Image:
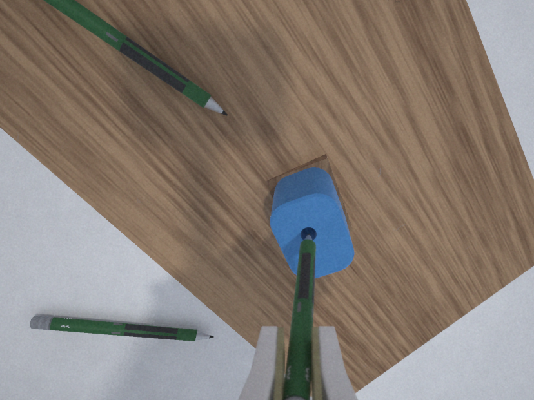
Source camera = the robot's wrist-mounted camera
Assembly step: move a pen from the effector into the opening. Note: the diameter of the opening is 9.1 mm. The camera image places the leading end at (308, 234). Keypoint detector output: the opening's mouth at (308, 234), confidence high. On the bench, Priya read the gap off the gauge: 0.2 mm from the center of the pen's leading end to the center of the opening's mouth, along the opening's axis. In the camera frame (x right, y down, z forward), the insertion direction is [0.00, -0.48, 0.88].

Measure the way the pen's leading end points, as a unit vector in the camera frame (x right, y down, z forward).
[0.06, -0.48, 0.88]

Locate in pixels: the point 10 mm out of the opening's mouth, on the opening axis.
(309, 243)

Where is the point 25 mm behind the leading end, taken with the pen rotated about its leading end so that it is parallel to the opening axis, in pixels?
(310, 258)

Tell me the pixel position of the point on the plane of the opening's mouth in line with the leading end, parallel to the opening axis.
(308, 234)

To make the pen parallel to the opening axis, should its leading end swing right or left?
left
